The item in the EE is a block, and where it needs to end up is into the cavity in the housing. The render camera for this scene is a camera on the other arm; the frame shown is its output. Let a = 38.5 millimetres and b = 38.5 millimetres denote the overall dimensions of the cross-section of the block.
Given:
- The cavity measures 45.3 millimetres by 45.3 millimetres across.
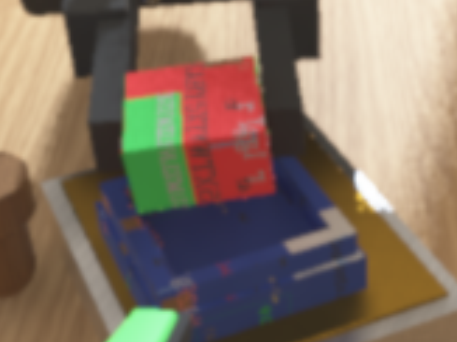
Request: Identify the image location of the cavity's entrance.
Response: x=222, y=207
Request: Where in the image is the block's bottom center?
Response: x=204, y=161
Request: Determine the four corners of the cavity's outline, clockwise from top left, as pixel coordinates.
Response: x=127, y=189, x=263, y=150, x=323, y=226, x=175, y=272
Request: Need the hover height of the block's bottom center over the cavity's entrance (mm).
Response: 15.1 mm
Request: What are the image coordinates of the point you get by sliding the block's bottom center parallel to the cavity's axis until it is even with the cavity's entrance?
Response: x=209, y=203
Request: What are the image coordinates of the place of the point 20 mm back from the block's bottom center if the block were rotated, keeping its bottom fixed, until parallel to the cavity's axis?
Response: x=197, y=103
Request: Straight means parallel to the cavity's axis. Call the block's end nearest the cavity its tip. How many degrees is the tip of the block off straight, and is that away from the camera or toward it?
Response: 3.8°, away from the camera
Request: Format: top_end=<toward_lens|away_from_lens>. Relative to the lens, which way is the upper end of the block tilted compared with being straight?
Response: top_end=toward_lens
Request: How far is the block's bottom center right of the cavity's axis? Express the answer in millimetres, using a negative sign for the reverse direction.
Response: -3.8
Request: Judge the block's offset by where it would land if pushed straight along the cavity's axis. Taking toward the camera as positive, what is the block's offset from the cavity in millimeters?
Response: -2.8 mm
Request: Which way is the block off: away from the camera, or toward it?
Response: away
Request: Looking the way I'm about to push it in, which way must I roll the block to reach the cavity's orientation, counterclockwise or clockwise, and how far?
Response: Counterclockwise, 19.0°.
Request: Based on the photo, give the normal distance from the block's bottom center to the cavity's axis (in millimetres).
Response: 4.7 mm
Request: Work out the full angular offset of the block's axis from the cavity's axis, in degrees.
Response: 5.6°
